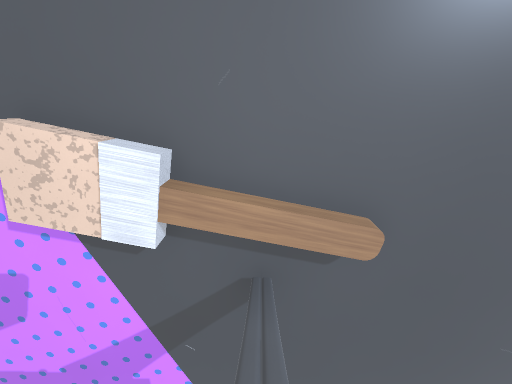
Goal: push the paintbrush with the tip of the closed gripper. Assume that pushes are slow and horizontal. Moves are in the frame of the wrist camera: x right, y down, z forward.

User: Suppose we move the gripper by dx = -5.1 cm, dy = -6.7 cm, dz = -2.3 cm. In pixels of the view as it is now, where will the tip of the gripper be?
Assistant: [153, 161]

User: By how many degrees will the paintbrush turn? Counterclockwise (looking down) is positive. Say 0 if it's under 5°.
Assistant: 20
